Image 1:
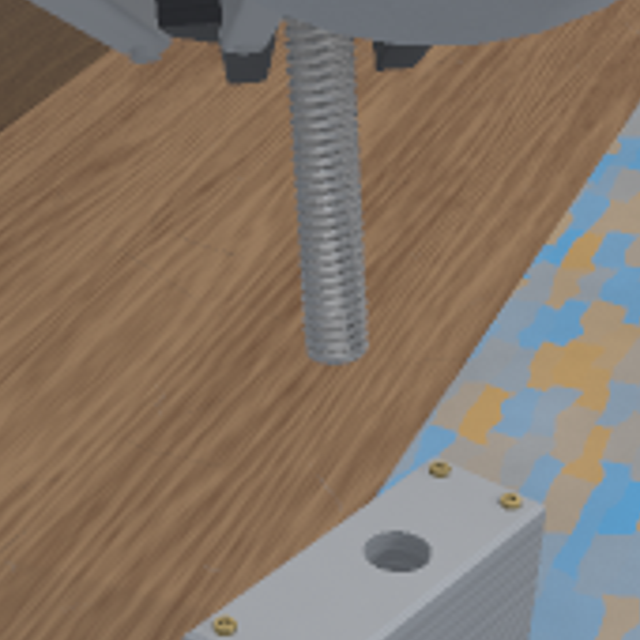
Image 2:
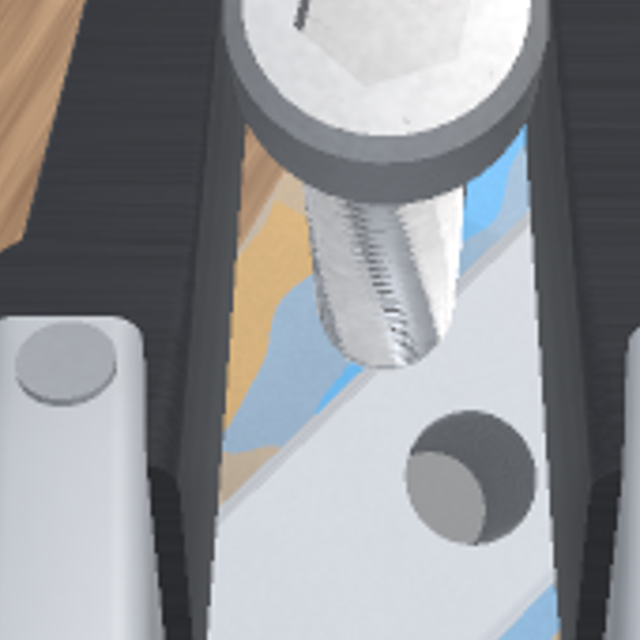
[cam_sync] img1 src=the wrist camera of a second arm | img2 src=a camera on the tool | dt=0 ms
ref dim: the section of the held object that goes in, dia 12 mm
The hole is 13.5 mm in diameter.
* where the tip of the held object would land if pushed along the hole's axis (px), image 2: (356, 364)
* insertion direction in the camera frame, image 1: [-0.03, 0.76, 0.65]
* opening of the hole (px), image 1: (397, 551)
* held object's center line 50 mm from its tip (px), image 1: (321, 81)
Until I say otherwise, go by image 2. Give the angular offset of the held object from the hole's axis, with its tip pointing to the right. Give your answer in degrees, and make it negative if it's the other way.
4
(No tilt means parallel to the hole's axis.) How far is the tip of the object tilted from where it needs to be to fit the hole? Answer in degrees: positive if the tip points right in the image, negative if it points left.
+4°
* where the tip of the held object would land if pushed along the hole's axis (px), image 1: (330, 521)
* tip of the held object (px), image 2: (384, 305)
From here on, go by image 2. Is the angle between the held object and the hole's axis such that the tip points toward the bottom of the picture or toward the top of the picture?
down
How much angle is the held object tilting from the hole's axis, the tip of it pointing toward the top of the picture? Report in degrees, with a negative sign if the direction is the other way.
-4
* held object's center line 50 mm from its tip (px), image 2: (385, 130)
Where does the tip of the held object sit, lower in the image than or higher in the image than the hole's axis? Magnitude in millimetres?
higher, 11.4 mm
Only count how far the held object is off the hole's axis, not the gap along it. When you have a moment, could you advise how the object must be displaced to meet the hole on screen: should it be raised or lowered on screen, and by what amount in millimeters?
Lowered, 11.4 mm
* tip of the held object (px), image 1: (337, 351)
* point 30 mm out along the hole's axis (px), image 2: (508, 448)
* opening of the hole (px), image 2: (471, 477)
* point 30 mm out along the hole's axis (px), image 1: (406, 421)
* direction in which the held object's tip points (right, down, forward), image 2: [0.03, 0.37, 0.93]
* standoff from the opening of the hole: 38.9 mm
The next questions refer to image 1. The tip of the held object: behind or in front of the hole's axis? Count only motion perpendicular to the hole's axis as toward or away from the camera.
behind
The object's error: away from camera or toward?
Away from the camera.
